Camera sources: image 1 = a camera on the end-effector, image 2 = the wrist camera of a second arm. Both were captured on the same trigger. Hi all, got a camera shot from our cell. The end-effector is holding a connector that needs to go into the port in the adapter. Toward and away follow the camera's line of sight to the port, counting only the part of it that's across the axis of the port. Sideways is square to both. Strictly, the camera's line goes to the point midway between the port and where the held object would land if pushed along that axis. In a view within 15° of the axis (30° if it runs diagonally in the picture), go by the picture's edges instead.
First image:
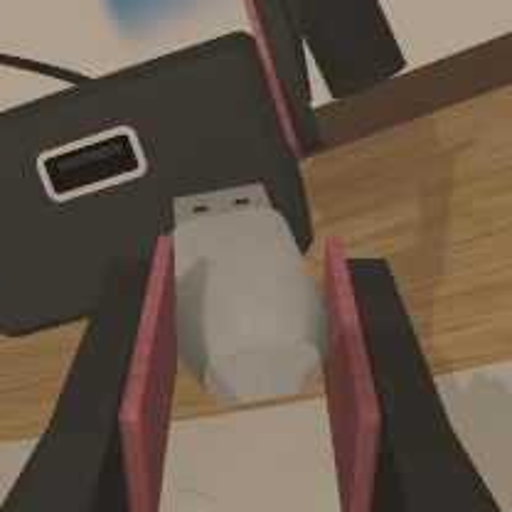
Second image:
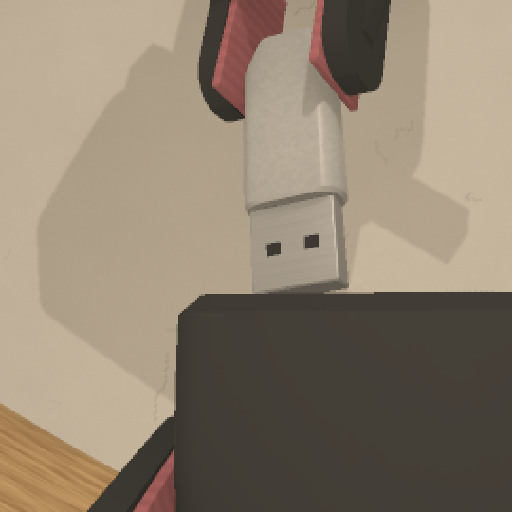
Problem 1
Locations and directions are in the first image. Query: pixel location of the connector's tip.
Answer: [220, 205]

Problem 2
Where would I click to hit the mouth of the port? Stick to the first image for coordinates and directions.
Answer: [90, 164]

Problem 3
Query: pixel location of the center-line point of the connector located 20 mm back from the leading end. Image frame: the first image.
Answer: [236, 270]

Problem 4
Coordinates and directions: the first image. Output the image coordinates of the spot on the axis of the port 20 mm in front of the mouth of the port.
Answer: [57, 210]

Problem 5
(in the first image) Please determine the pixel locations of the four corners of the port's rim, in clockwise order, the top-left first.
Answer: [42, 160], [127, 132], [140, 168], [56, 195]

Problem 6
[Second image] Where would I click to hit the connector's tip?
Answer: [300, 291]

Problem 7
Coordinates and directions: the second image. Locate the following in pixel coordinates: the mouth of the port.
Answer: [421, 303]

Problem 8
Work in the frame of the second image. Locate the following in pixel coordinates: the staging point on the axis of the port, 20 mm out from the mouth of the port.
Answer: [420, 139]

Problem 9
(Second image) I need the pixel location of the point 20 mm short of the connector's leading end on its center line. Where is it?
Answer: [293, 157]

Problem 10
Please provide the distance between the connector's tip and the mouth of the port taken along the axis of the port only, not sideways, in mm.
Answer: 3

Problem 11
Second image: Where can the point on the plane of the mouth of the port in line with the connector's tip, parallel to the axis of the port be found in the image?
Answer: [300, 317]

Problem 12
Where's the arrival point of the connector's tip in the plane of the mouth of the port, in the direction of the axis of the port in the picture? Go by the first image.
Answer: [221, 197]

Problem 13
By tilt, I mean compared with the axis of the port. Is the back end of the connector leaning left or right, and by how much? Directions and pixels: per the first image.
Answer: Right, 8°

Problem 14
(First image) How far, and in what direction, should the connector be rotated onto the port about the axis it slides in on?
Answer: 10 degrees counterclockwise

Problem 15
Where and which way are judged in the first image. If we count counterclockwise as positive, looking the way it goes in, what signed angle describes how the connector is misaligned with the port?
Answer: -10°

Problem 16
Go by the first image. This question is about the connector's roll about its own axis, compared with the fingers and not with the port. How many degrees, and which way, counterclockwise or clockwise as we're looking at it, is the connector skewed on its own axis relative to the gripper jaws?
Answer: 8 degrees counterclockwise

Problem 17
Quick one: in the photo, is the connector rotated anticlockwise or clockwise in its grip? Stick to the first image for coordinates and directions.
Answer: It's rotated anticlockwise in its grip.
